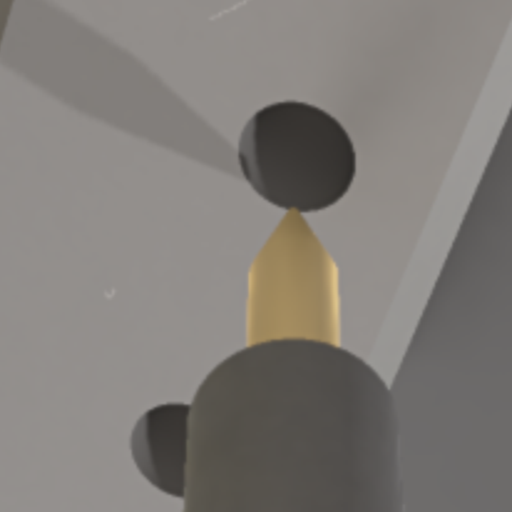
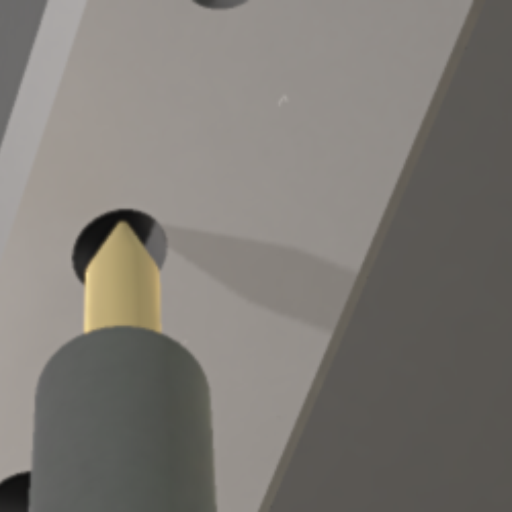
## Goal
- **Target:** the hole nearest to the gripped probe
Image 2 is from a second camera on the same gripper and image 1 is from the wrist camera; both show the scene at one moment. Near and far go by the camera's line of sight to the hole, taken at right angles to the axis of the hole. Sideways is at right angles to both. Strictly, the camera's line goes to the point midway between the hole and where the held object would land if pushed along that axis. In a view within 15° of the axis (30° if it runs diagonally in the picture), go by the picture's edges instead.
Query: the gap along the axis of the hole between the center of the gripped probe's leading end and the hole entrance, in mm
1.3 mm
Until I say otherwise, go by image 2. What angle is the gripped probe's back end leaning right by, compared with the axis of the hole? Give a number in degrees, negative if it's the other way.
-12
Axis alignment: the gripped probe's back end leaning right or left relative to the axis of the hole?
left
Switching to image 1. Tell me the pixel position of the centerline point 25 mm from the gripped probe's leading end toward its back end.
(293, 466)
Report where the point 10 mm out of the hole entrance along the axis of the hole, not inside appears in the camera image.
(251, 243)
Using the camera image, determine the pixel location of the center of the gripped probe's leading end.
(293, 213)
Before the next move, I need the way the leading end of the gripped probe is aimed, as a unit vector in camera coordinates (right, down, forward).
[0.00, -0.60, 0.80]
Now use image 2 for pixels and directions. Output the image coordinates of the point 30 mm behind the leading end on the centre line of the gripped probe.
(122, 479)
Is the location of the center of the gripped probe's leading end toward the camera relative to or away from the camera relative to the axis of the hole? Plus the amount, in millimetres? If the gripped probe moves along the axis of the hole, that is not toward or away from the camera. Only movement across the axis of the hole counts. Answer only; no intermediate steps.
toward, 2.6 mm
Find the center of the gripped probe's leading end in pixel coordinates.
(122, 226)
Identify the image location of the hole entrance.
(119, 253)
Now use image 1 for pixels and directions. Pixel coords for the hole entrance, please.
(296, 157)
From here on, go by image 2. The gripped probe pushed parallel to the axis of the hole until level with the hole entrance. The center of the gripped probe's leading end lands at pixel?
(118, 217)
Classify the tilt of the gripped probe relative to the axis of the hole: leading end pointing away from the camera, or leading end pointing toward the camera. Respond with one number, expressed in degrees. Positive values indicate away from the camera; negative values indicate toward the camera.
6
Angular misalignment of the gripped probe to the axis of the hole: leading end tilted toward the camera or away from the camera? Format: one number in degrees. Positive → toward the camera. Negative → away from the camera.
-6
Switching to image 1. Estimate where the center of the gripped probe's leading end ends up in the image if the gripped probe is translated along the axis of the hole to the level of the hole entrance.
(298, 202)
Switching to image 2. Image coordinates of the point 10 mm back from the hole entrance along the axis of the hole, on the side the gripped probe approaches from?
(156, 328)
